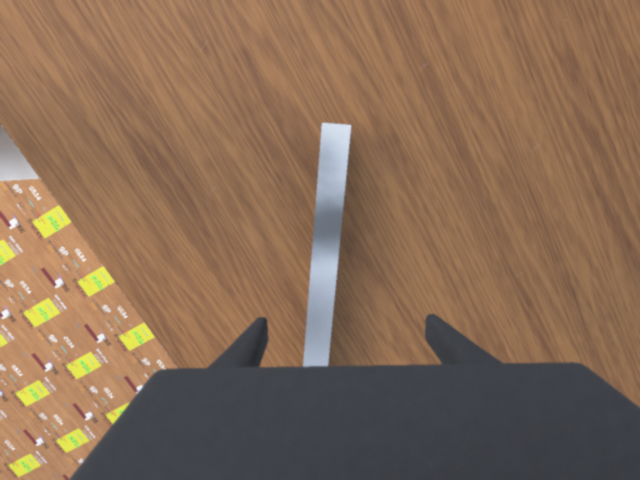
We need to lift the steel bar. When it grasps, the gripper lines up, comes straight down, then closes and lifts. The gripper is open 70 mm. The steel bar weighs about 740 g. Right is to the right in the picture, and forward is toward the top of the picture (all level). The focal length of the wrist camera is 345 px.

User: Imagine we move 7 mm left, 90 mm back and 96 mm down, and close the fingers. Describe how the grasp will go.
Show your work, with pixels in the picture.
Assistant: Open fingertips: (281, 376) and (371, 375)
Their height above the table: 15 mm
Way in: clear.
The fingers overlap it by 12 mm from their tips.
Width at the pads: 18 mm
Once gripped, the pads press on it head-on.
Weight: about 740 g
Center of mass: (323, 266), 88 mm horizontally from the middle of where it's gripped
That's more twist than the pads can resist.
Answer: It swings in the fingers, since they grip too far from its center of mass.
